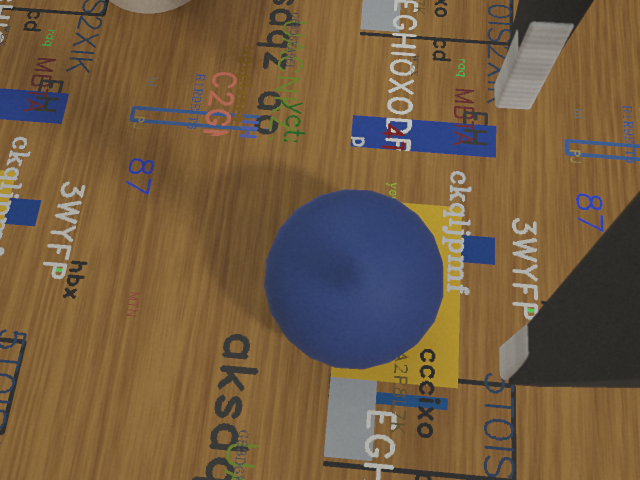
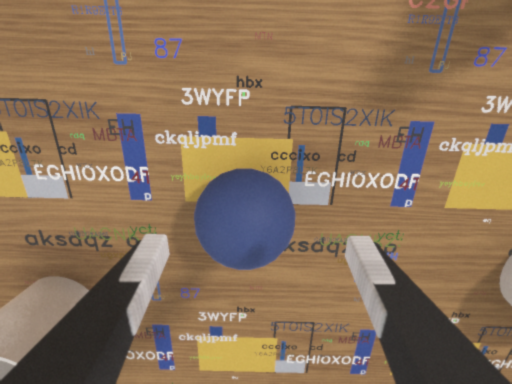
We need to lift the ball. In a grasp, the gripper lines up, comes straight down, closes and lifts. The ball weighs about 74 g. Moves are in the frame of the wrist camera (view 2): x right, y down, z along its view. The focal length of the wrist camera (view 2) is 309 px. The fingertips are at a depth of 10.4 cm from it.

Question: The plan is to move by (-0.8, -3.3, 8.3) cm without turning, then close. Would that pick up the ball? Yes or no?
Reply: No

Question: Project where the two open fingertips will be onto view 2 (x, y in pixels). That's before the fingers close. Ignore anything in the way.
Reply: (194, 166) and (293, 167)
